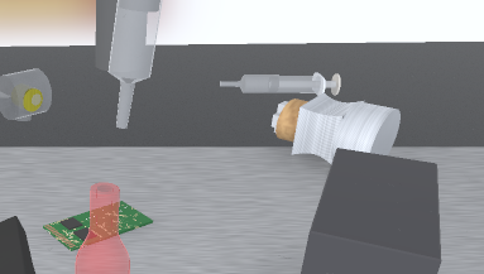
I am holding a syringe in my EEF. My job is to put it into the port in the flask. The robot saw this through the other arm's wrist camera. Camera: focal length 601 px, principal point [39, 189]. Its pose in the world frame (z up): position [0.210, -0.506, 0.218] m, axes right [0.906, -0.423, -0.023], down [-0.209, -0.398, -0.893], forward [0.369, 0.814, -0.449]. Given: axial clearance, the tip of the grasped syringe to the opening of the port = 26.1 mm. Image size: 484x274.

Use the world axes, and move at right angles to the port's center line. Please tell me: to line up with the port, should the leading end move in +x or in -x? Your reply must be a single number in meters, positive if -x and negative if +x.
0.006
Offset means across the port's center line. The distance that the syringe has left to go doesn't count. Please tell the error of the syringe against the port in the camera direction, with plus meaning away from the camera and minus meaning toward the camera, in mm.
+2 mm
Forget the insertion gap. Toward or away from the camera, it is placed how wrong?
Too far away from the camera
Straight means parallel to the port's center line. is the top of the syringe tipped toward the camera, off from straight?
no
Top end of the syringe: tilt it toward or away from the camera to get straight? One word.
toward
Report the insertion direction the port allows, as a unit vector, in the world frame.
[0.00, 0.00, -1.00]
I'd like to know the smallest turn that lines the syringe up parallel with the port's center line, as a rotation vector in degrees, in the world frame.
[0, -7, 0]
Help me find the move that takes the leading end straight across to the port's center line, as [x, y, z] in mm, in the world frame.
[-5.9, 1.3, 0.0]
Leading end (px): [121, 126]
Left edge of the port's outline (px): [96, 188]
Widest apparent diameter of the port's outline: 16 px
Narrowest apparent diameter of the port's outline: 7 px
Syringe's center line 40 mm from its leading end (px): [136, 22]
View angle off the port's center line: 63°
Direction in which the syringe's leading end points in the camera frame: [-0.08, 0.91, 0.41]
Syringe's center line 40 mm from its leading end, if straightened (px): [125, 22]
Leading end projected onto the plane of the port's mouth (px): [119, 186]
